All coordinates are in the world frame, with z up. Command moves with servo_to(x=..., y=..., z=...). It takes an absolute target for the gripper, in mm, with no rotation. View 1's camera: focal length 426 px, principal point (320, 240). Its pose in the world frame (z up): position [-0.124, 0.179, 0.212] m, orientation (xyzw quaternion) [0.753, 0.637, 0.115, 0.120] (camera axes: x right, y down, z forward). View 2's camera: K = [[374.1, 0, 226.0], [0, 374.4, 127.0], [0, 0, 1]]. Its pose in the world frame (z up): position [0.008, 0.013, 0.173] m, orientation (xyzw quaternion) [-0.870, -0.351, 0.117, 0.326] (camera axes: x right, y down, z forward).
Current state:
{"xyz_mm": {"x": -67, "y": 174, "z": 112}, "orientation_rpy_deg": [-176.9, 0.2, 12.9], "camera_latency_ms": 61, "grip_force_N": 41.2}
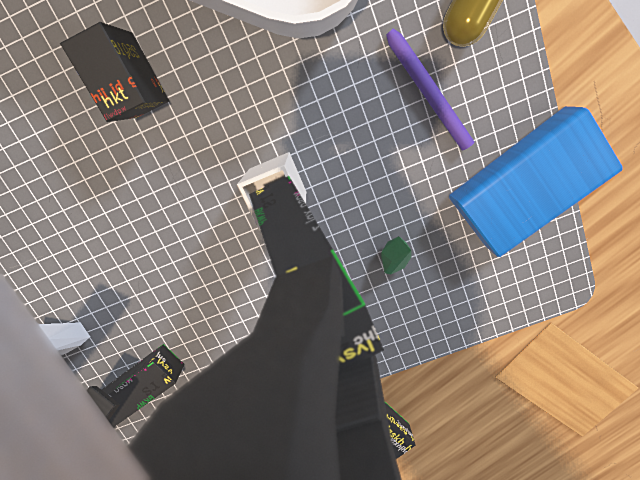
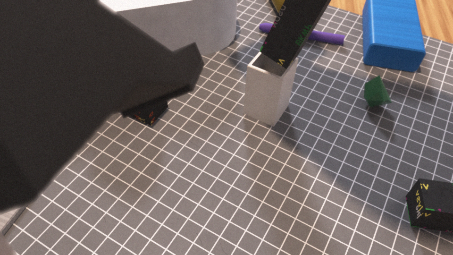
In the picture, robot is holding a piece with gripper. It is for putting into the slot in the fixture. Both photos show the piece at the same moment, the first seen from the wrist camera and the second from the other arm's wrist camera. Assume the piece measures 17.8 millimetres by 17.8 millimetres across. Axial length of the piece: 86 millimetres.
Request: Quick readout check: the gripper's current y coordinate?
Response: 174
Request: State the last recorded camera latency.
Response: 61 ms
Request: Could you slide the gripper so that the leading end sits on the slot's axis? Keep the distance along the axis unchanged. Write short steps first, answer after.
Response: Now at {"x": -67, "y": 174, "z": 112}
Move by {"x": -1, "y": -3, "z": 0}
x: -67 - 1 = -68
y: 174 - 3 = 171
z: 112 + 0 = 112
Final answer: servo_to(x=-68, y=171, z=112)
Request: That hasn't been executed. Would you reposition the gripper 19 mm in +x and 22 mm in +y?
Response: servo_to(x=-48, y=196, z=112)
